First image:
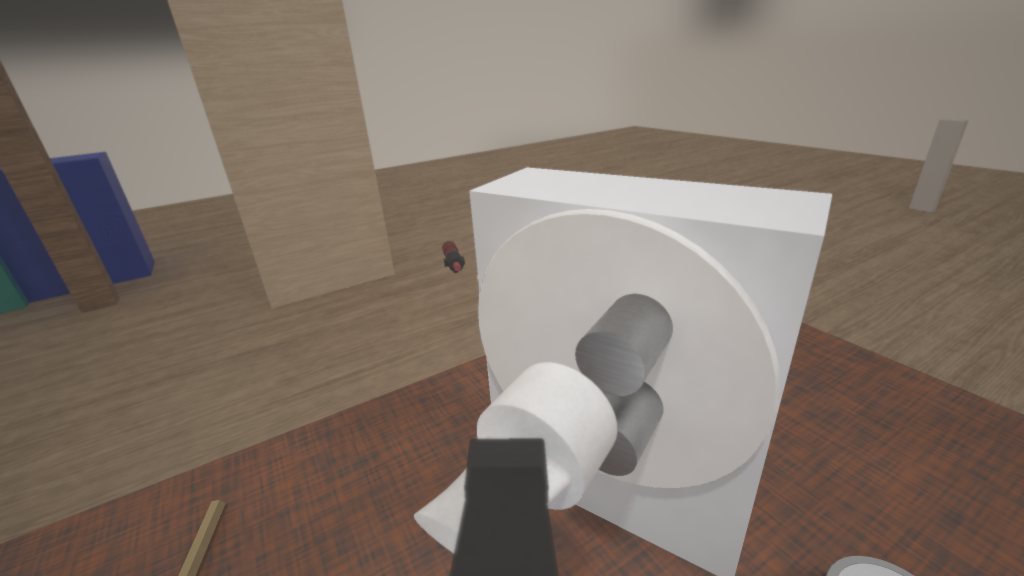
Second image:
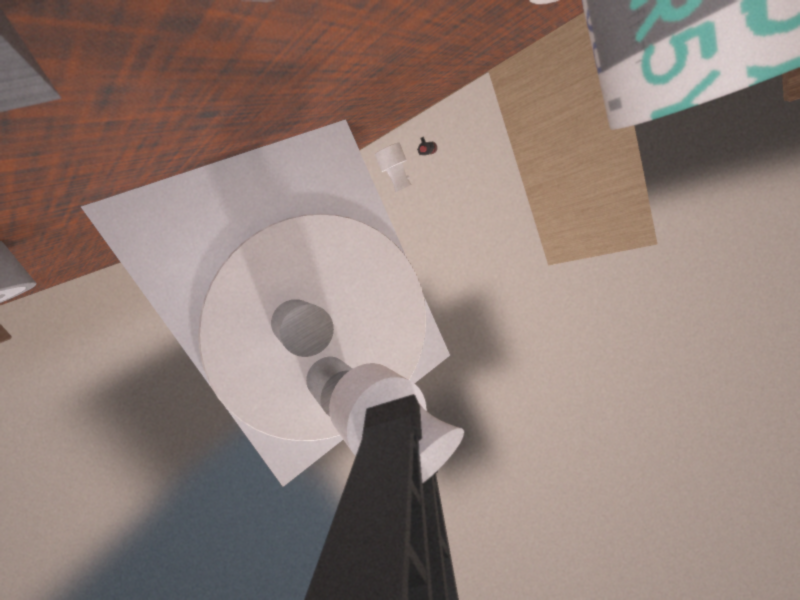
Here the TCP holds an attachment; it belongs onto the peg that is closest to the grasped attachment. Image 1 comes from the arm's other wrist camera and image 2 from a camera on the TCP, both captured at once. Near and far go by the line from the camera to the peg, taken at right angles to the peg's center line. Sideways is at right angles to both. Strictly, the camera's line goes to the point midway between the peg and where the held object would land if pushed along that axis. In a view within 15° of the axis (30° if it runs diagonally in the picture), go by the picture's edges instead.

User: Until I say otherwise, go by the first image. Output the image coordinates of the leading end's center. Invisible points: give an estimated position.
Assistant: [564, 410]
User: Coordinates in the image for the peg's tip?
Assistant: [608, 364]
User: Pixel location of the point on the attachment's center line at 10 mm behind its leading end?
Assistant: [547, 431]
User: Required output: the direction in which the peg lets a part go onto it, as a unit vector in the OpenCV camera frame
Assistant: [0.55, -0.41, 0.73]
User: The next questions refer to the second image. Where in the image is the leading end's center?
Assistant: [366, 401]
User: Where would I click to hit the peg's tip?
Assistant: [345, 394]
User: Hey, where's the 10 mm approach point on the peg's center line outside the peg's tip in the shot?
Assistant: [352, 402]
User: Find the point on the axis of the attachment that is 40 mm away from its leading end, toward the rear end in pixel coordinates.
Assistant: [416, 445]
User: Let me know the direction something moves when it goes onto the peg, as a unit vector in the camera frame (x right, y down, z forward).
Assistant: [-0.49, -0.06, 0.87]
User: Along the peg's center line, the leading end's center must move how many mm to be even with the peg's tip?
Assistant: 22 mm
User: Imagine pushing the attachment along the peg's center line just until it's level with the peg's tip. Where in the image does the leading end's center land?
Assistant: [348, 384]
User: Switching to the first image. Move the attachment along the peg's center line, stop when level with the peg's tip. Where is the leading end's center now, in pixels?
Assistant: [597, 369]
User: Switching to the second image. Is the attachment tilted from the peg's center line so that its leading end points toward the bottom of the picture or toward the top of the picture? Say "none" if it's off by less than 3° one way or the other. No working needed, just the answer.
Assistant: none
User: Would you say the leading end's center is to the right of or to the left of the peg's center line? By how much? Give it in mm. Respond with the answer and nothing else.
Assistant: Right, 2 mm
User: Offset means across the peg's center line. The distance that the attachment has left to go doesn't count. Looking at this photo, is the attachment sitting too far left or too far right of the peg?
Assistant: It's sitting too far right.
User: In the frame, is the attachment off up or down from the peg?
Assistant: up
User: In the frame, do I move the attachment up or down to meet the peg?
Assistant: down
